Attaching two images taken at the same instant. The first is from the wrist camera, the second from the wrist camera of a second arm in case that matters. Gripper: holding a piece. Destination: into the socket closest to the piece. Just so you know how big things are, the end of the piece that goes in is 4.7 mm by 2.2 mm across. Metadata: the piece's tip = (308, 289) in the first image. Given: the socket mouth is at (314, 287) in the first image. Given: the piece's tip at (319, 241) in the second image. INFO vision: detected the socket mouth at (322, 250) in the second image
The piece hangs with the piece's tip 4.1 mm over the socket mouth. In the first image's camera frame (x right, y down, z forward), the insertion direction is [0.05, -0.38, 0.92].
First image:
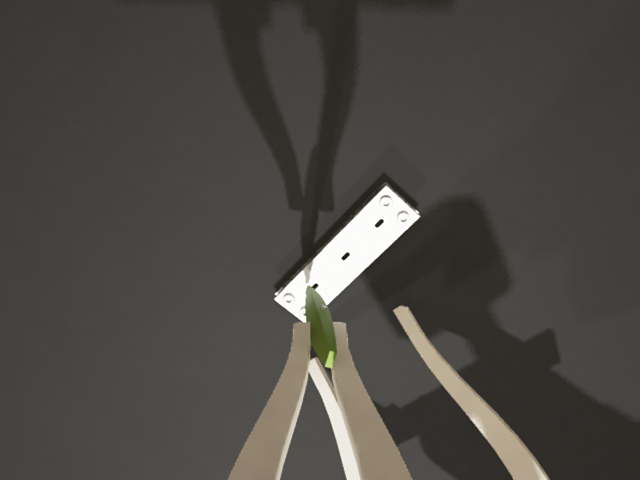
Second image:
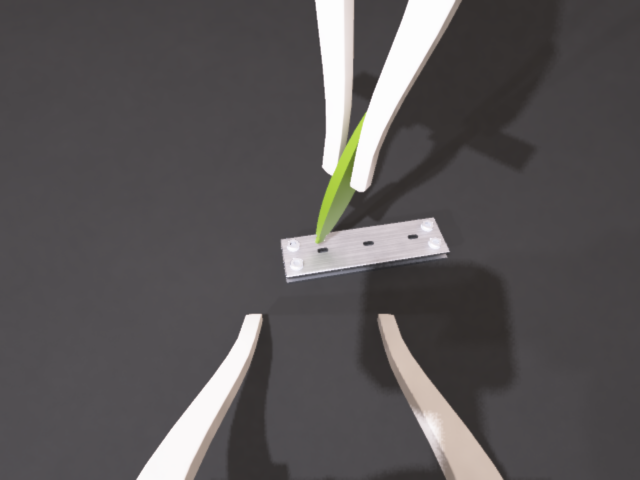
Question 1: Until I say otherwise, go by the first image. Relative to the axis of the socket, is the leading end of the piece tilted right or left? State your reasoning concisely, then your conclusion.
Leading end at (308, 289)
50 mm back along its center line: (322, 334)
If it were straight, that would be at (297, 359)
The difference has a component of 21.9 px right
At about 2.86 px/mm, that's 21.9 / 2.86 = 7.7 mm
Its tail end leans asin(7.7 / 50) = 9° that way, so its leading end points left
So: left

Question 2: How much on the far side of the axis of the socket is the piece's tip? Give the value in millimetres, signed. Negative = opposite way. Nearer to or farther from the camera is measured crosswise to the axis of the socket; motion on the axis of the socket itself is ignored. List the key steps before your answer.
The first image: leading end at (308, 289), socket at (314, 287)
The second image: leading end at (319, 241), socket at (322, 250)
Let g be the gap along the axis, d the offset away from the first image's camera, and s the offset to the right in the first image
s ≈ -2.8 mm
In the first image it looks 1.6 mm out along the axis: 0.48 g + 0.87 d + 0.01 s = 1.6
In the second image it looks 4.2 mm out along the axis: 0.58 g - 0.59 d - 0.57 s = 4.2
Solving: g = 4.1 mm, d = -0.4 mm
So: -0.4

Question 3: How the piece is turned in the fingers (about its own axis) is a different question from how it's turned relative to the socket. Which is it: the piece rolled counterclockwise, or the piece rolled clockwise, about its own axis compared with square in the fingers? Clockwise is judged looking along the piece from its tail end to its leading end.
clockwise

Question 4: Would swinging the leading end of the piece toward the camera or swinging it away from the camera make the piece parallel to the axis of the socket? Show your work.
Leading end at (308, 289)
50 mm back along its center line: (322, 334)
If it were straight, that would be at (297, 359)
The difference has a component of 24.5 px toward the camera
At about 2.37 px/mm, that's 24.5 / 2.37 = 10.3 mm
Its tail end leans asin(10.3 / 50) = 12° that way, so its leading end points away from the camera
So: toward

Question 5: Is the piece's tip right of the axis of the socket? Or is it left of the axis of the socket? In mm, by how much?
left, 2.8 mm

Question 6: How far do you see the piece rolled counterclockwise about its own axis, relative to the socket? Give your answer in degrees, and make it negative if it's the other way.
24
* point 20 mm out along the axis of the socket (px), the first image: (311, 309)
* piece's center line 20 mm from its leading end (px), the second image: (331, 211)
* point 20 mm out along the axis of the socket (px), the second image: (323, 222)
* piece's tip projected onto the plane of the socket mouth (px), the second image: (319, 246)
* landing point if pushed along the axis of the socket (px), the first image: (308, 285)
